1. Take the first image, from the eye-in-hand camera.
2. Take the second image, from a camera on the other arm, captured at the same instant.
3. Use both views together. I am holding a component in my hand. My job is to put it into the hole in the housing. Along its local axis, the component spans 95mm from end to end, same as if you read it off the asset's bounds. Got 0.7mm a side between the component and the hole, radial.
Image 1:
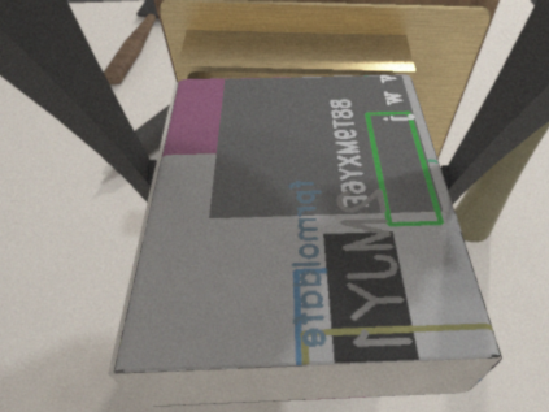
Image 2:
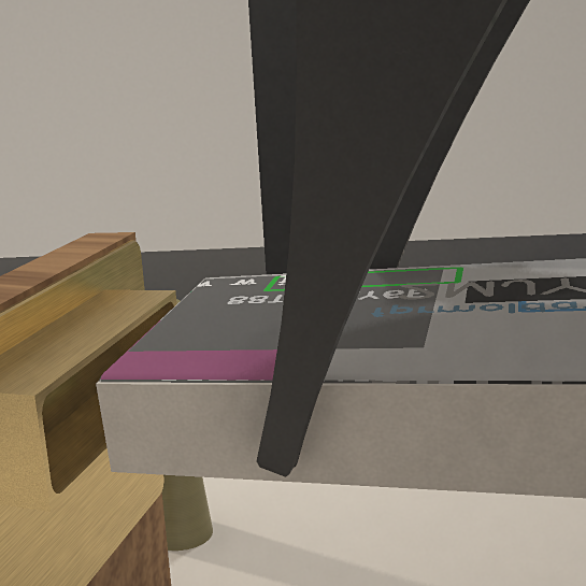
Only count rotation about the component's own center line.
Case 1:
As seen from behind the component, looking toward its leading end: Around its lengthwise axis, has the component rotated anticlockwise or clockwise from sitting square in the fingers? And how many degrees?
anticlockwise, 1°
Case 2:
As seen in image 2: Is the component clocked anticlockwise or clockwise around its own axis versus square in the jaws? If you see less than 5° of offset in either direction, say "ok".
ok
